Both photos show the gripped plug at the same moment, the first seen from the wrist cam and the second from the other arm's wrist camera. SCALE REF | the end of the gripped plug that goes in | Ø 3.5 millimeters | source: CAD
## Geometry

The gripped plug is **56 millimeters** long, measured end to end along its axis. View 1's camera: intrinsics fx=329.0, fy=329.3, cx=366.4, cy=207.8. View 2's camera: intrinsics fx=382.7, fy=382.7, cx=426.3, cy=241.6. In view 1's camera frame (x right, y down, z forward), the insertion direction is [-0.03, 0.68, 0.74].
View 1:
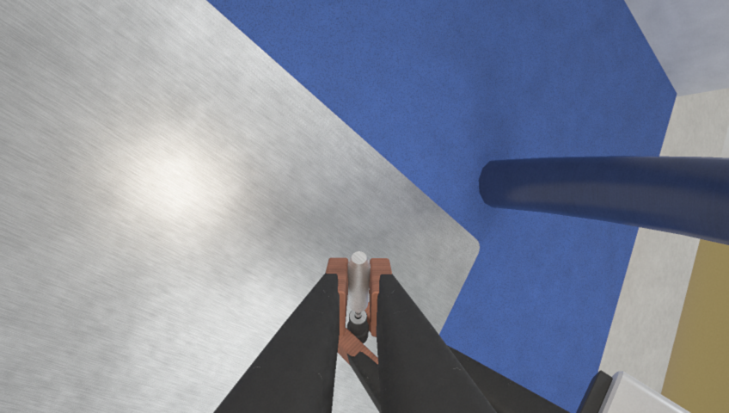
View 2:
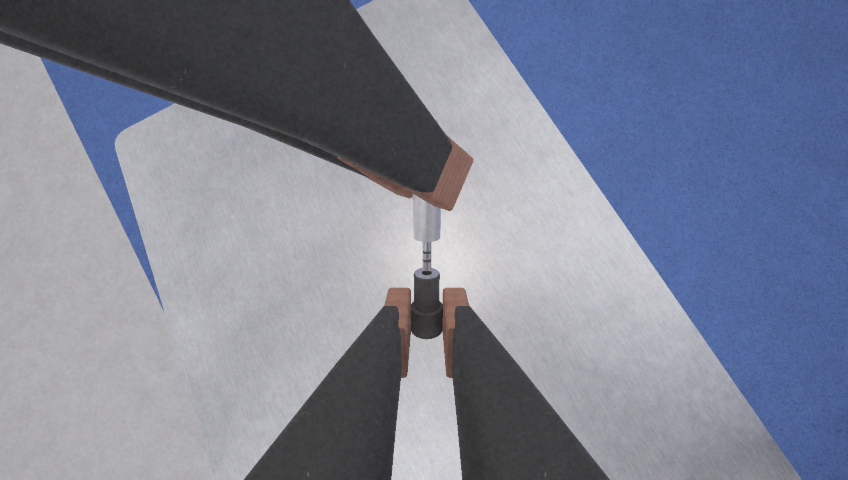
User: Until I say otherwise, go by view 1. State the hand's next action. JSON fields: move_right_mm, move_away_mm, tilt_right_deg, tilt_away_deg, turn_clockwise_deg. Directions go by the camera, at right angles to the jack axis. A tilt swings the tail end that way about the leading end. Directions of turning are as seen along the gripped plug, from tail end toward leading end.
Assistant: {"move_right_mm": 0.0, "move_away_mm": -0.1, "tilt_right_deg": 0, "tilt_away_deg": 0, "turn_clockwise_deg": 0}
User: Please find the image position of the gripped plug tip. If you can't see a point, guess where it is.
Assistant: (358, 314)
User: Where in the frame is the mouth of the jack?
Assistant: (358, 315)
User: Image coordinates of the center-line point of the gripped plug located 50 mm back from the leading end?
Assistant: (359, 265)
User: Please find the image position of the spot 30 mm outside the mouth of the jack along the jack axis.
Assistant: (358, 289)
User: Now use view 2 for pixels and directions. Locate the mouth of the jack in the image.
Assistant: (426, 272)
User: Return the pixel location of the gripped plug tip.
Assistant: (427, 270)
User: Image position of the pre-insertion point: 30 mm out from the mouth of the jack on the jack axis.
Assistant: (426, 198)
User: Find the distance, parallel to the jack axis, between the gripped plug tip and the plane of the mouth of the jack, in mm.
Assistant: 1.1 mm
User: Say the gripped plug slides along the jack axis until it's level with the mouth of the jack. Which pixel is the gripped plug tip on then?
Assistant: (427, 272)
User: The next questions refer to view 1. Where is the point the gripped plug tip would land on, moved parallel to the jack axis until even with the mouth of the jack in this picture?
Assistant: (358, 315)
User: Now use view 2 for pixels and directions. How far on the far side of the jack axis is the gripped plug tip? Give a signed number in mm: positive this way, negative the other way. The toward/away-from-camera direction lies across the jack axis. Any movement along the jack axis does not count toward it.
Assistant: 0.0
